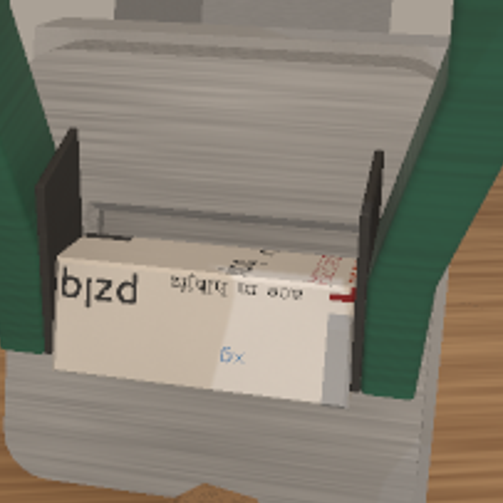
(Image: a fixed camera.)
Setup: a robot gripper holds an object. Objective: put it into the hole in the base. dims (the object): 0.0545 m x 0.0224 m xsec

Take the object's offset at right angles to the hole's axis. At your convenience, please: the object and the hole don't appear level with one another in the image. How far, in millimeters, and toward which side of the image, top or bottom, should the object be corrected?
Toward the top, 1 mm

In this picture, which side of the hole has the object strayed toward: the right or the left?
It has strayed toward the left.

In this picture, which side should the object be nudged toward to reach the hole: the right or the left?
It should be nudged toward the right.
